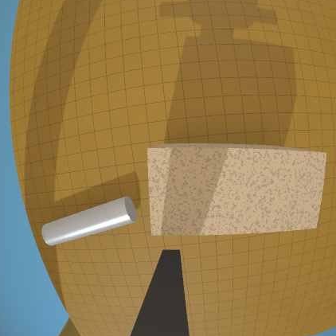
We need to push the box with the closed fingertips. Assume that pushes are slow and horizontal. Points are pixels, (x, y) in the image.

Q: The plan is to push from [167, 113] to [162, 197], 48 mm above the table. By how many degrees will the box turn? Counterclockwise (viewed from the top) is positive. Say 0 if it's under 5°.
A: 37
